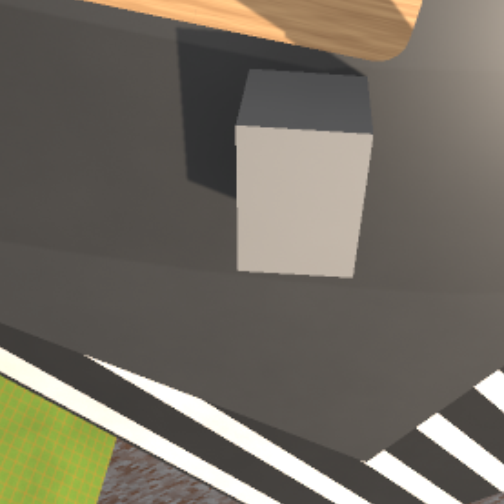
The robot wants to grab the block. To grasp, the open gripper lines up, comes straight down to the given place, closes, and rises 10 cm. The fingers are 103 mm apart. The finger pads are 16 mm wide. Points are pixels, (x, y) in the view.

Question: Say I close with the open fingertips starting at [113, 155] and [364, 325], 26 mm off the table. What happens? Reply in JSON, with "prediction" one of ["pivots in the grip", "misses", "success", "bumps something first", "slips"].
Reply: {"prediction": "slips"}
